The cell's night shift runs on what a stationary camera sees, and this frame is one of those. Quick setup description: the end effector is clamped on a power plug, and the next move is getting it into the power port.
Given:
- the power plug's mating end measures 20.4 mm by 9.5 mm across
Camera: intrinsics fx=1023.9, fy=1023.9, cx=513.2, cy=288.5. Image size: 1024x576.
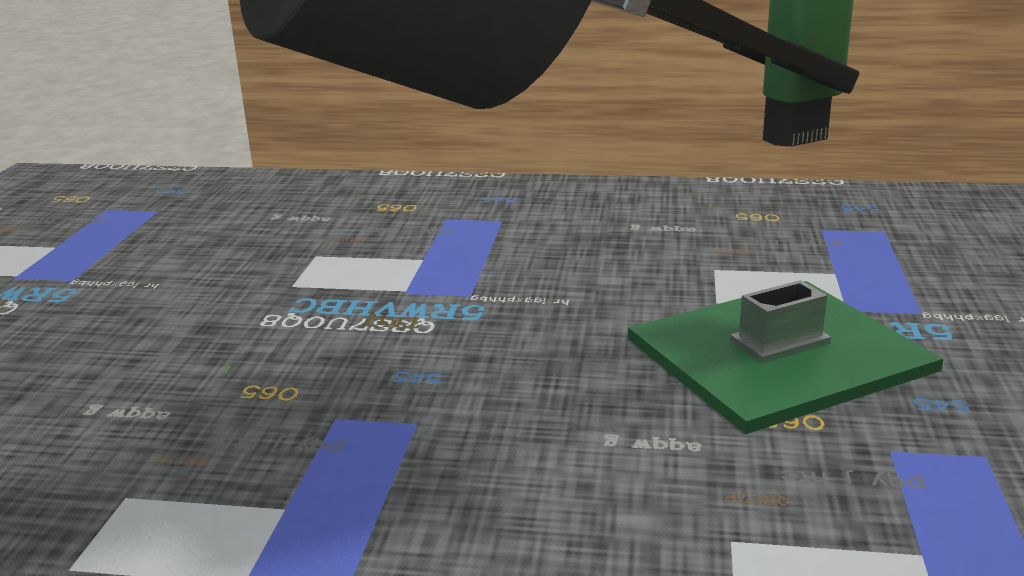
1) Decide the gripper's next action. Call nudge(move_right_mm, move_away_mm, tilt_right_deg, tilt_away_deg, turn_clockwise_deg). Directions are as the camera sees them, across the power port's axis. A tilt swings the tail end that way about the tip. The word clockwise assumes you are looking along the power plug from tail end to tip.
nudge(0.1, 0.1, 0, 0, 0)
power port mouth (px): (784, 295)
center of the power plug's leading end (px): (798, 139)
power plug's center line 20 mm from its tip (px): (804, 75)
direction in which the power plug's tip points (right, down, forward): [0.03, 0.90, 0.44]
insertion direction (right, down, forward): [0.03, 0.90, 0.44]
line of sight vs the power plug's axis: 73 deg
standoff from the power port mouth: 54 mm
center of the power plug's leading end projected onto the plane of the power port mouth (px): (784, 295)
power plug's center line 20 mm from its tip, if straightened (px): (804, 75)
